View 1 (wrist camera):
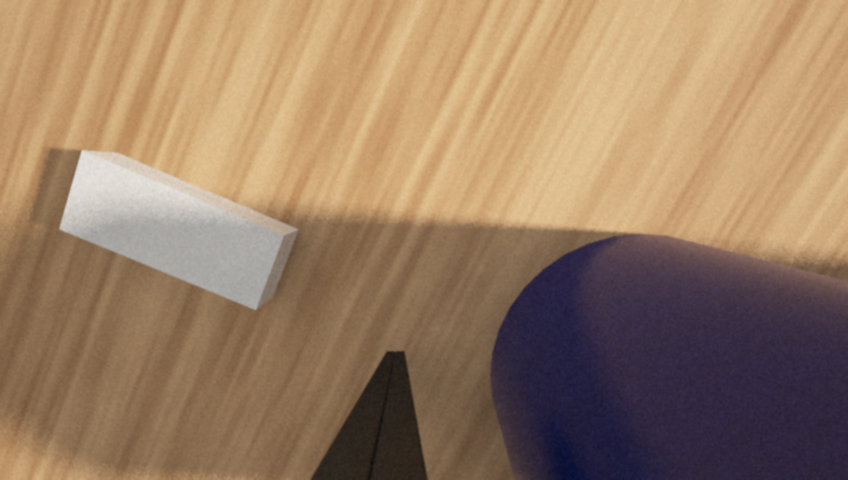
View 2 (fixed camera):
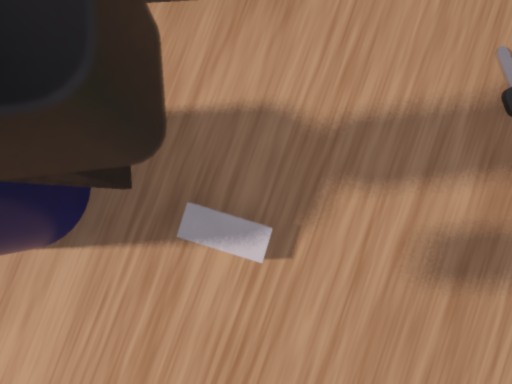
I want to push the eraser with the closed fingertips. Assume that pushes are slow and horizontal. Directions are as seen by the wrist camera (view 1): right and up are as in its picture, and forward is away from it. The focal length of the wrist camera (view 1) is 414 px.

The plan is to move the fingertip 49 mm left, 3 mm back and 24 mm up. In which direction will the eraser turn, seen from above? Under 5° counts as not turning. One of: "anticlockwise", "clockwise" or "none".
clockwise

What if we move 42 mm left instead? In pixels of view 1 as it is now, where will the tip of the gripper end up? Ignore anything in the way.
[245, 372]

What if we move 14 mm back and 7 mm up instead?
[393, 363]

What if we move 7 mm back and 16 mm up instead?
[394, 319]

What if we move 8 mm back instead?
[394, 382]
